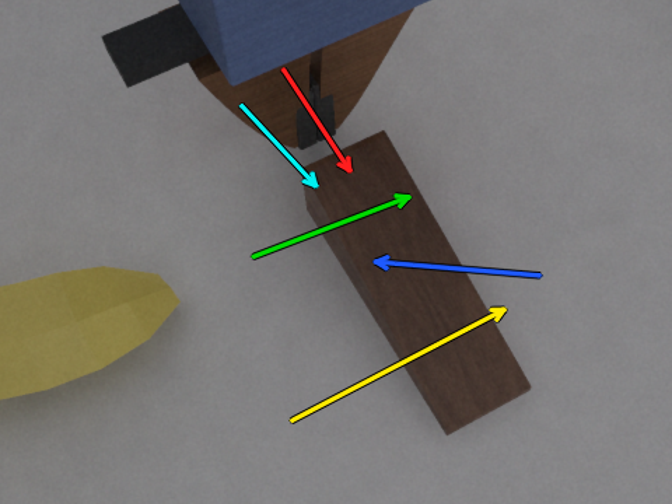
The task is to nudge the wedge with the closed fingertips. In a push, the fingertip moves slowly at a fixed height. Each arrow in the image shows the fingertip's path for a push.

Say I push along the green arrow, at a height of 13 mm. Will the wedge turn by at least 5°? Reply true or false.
true
